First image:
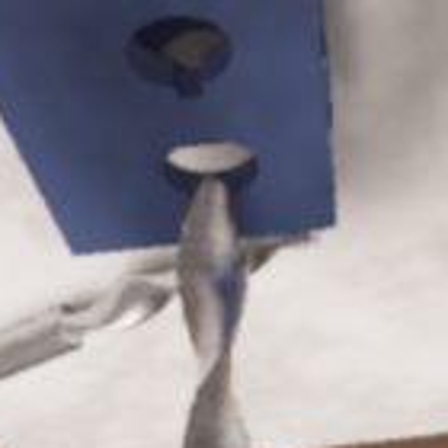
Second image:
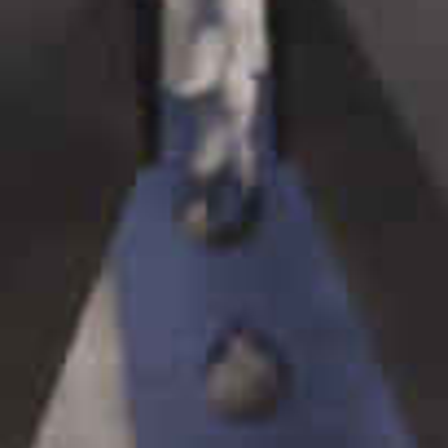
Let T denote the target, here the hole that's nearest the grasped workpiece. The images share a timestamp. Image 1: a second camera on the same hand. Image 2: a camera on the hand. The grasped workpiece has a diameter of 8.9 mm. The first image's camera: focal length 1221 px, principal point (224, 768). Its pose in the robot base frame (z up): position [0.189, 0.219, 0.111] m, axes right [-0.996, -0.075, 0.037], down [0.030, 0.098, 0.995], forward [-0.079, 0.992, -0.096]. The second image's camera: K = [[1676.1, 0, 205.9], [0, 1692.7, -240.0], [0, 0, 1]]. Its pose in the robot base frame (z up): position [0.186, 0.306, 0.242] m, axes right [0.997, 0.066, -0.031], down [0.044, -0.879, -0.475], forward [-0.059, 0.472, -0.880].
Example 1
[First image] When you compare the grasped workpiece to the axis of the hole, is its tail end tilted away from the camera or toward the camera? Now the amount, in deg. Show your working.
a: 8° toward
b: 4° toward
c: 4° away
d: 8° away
If it were straight, the grasped workpiece would be seen about 59° from end-on
It's seen about 67° from end-on
Its tail end leans 67 - 59 = 8° away from the camera, so its leading end points toward the camera
=> d
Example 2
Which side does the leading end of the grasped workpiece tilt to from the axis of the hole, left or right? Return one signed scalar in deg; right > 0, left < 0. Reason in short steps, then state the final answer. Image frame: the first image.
Leading end at (211, 193)
20 mm back along its center line: (215, 361)
If it were straight, that would be at (217, 353)
The difference has a component of 2.6 px left
At about 8.33 px/mm, that's 2.6 / 8.33 = 0.3 mm
Its tail end leans asin(0.3 / 20) = 1° that way, so its leading end points right
=> 1
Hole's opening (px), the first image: (210, 170)
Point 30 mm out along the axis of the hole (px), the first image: (219, 410)
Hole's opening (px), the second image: (218, 204)
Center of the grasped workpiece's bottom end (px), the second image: (217, 199)
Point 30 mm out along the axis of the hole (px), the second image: (211, 139)
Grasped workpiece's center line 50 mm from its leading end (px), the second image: (211, 14)
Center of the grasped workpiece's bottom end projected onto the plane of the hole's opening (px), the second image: (218, 205)
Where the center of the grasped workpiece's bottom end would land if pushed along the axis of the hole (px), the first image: (210, 170)
